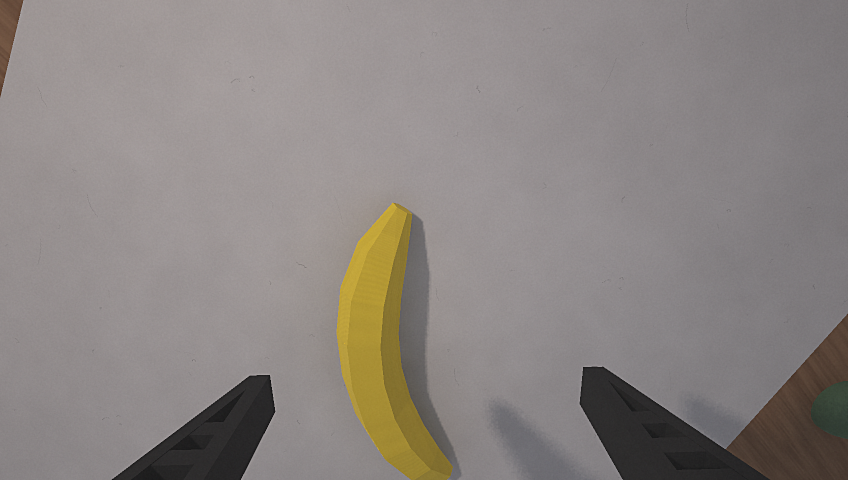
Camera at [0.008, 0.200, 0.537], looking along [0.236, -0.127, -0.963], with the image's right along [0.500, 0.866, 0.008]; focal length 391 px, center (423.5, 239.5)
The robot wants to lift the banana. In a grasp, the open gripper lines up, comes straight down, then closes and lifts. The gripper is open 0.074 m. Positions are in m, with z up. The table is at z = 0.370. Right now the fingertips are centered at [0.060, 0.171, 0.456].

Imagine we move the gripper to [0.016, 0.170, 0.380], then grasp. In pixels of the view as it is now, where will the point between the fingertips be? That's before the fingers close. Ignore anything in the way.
[365, 188]

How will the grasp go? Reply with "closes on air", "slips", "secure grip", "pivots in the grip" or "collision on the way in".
closes on air

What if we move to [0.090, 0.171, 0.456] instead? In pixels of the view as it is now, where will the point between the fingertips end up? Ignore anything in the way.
[485, 476]

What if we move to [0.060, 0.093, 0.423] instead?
[231, 425]

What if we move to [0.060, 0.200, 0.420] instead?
[503, 278]

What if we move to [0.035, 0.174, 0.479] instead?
[367, 356]
